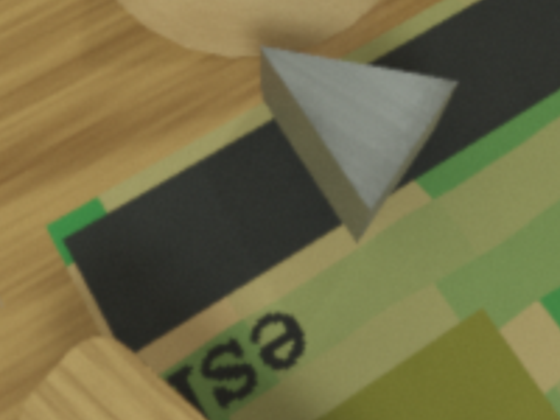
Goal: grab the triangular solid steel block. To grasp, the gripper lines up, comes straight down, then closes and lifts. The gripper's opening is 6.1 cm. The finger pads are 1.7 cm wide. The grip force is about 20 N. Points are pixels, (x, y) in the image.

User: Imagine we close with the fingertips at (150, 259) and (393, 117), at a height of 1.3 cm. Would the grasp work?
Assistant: No.
